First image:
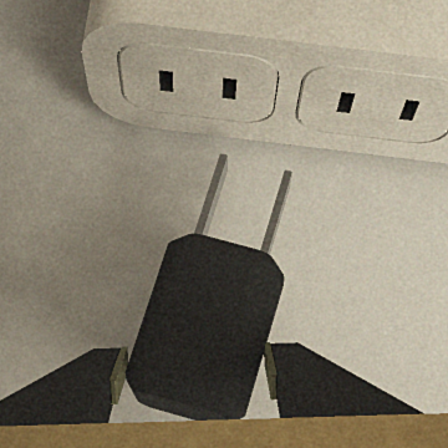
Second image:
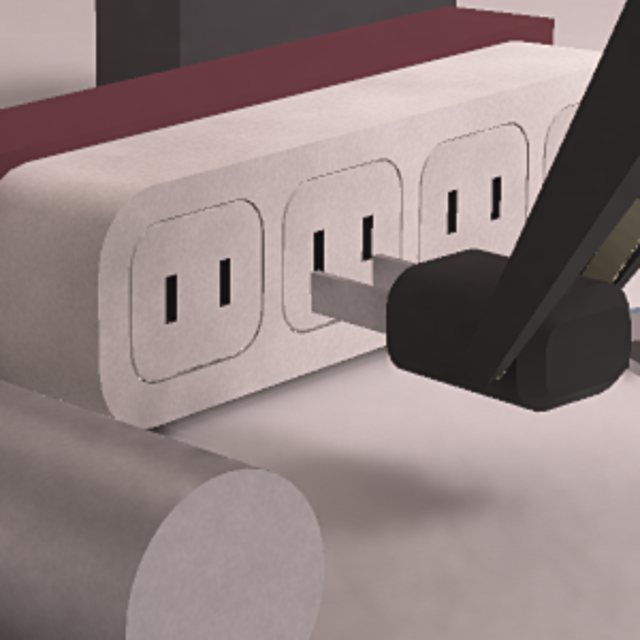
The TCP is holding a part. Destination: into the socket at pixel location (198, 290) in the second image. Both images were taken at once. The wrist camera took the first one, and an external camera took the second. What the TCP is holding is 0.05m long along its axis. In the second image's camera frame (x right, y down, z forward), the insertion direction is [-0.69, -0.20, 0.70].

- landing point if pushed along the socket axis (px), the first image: [266, 89]
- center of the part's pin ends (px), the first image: [256, 168]
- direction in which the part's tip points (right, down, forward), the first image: [0.28, -0.92, 0.28]
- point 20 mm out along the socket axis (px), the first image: [184, 175]
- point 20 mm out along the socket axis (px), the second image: [300, 313]
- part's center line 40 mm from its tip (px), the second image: [537, 337]
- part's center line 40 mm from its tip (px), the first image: [196, 359]
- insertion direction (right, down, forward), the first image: [0.12, -0.95, 0.29]

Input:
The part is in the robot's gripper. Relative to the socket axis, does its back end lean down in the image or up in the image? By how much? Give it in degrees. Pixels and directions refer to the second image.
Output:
down, 3 degrees

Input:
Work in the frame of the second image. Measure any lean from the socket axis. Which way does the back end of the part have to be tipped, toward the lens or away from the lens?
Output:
Away from the lens

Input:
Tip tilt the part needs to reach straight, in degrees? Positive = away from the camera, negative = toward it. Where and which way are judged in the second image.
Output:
-9°
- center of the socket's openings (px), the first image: [197, 85]
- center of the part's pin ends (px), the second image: [344, 282]
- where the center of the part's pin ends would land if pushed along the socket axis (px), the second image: [254, 263]

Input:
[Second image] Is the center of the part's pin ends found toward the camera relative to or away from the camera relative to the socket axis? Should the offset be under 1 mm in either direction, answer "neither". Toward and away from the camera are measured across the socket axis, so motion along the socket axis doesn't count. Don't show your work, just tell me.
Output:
away
